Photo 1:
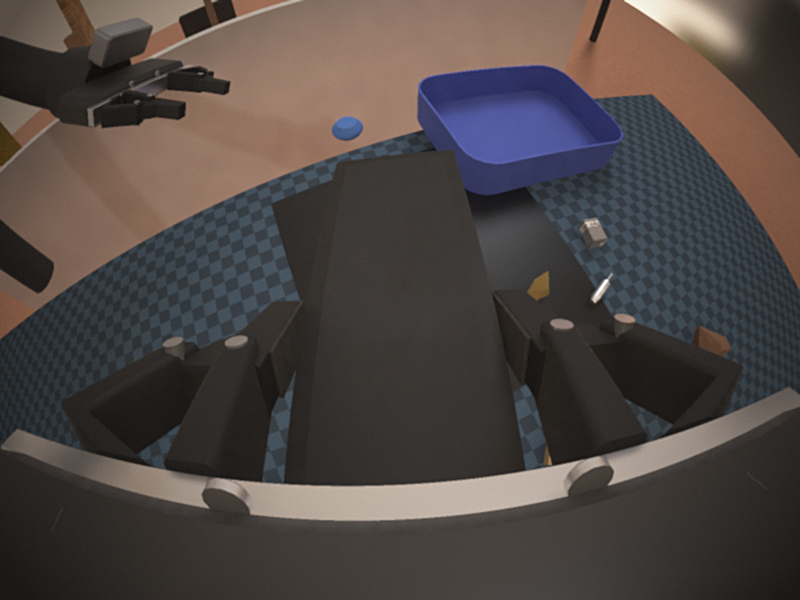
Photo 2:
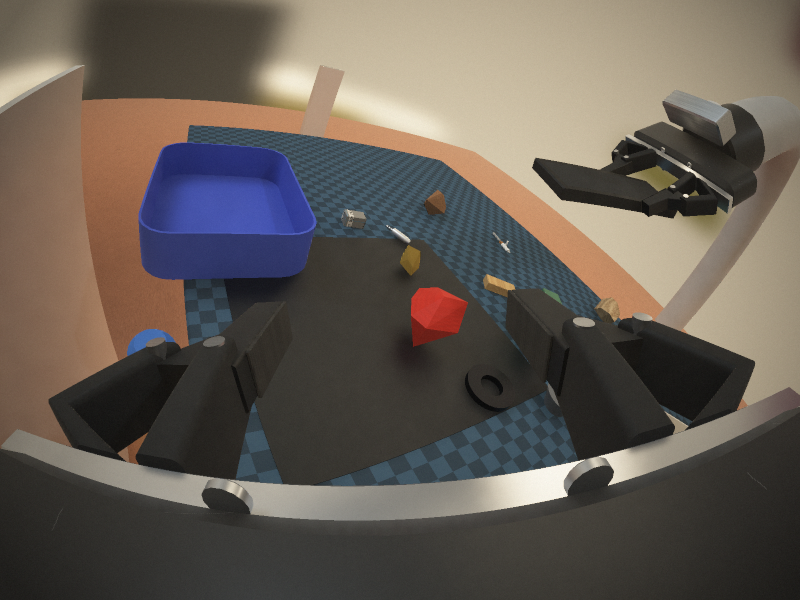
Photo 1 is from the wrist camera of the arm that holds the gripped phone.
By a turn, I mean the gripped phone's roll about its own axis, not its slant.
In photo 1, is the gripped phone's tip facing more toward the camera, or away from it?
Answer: Away
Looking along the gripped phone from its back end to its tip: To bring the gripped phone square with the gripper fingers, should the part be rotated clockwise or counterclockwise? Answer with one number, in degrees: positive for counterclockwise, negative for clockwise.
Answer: -5
